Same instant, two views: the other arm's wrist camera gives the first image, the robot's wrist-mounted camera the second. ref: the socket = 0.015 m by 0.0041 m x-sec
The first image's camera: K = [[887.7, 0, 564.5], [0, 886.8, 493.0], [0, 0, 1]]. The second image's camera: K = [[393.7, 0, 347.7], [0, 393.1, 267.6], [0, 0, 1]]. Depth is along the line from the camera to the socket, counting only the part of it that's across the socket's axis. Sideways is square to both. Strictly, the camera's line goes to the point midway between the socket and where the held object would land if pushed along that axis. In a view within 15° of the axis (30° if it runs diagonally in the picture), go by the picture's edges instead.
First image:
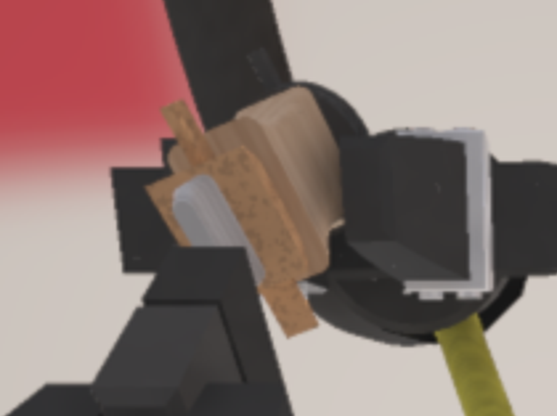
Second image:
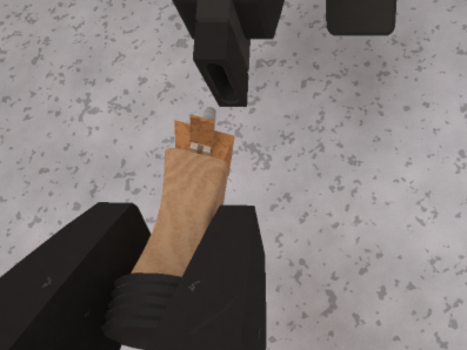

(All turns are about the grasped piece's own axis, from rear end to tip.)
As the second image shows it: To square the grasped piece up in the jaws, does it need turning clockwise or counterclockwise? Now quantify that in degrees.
Counterclockwise, 20 degrees

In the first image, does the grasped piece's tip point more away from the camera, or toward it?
Toward

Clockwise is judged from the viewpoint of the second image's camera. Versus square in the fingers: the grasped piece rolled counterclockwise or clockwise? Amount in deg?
Clockwise, 20 degrees
